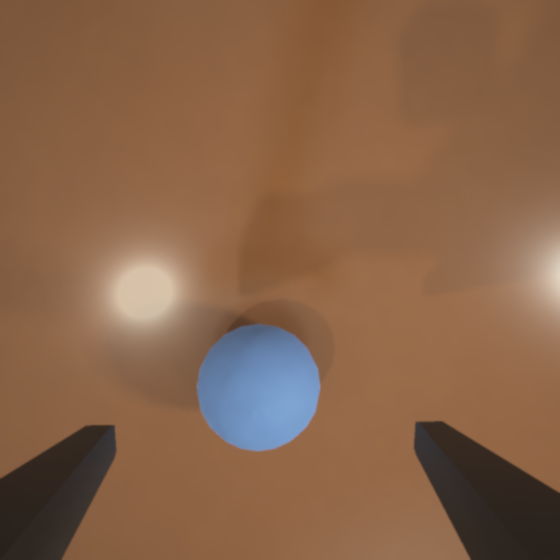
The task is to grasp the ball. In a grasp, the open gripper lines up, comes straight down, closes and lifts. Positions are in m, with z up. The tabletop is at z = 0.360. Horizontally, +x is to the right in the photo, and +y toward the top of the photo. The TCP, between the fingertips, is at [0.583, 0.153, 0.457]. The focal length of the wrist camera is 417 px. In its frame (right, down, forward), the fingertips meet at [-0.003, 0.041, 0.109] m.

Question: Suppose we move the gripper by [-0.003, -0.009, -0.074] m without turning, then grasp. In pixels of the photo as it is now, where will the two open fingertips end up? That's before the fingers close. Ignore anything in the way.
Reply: [169, 362] and [347, 361]

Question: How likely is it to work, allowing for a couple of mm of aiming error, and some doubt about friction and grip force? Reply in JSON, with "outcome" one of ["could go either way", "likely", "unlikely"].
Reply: {"outcome": "likely"}

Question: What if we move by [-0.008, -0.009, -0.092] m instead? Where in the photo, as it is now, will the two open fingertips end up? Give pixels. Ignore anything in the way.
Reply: [169, 348] and [331, 347]

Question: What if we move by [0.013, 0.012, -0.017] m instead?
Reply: [177, 368] and [439, 366]

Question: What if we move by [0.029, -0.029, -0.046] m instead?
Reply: [241, 441] and [443, 438]
